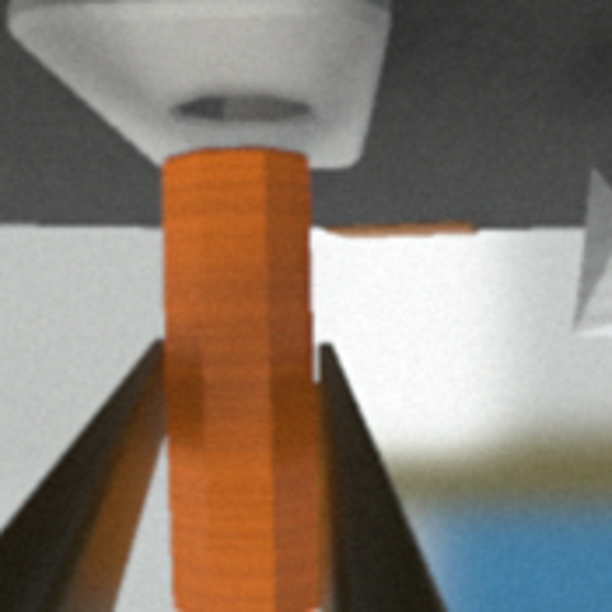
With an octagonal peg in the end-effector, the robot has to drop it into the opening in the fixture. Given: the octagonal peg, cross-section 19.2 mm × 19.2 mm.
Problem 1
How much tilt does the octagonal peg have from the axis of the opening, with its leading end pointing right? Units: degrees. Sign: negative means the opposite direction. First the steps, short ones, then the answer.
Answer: Leading end at (237, 158)
50 mm back along its center line: (245, 529)
If it were straight, that would be at (236, 529)
The difference has a component of 9.3 px right
At about 7.52 px/mm, that's 9.3 / 7.52 = 1.2 mm
Its tail end leans asin(1.2 / 50) = 1° that way, so its leading end points left
Answer: -1
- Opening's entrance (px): (244, 114)
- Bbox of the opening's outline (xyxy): [175, 97, 310, 128]
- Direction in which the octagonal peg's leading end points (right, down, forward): [-0.02, -0.99, 0.16]
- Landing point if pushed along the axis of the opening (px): (237, 96)
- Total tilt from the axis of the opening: 1 degree
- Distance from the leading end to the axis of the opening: 10.9 mm
